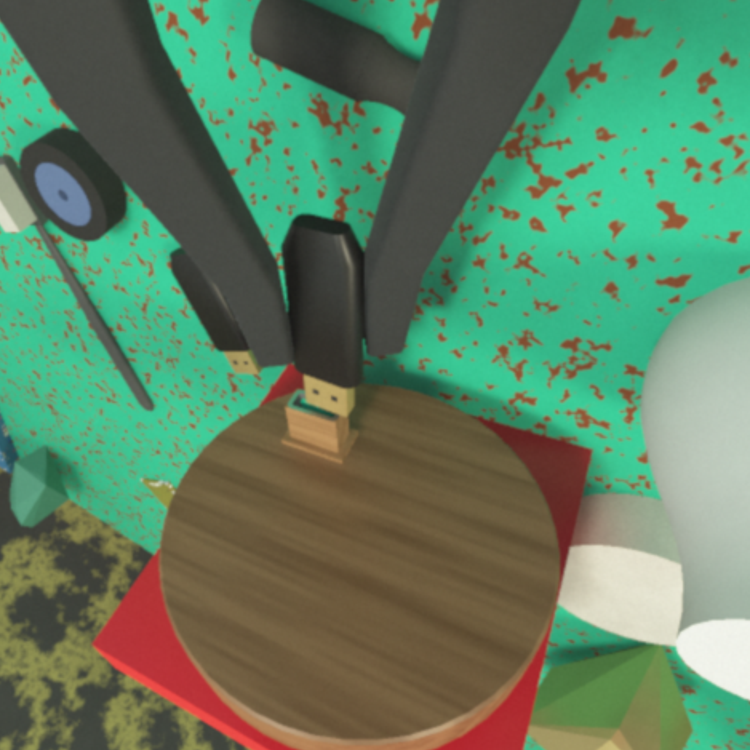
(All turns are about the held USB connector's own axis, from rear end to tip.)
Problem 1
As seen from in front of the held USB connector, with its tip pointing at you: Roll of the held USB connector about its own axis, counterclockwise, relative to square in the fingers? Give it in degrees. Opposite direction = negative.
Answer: +32
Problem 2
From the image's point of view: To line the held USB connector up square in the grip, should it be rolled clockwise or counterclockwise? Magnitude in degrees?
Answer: Counterclockwise, 32°
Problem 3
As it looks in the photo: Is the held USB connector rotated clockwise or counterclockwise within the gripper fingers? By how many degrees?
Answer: Clockwise, 32°
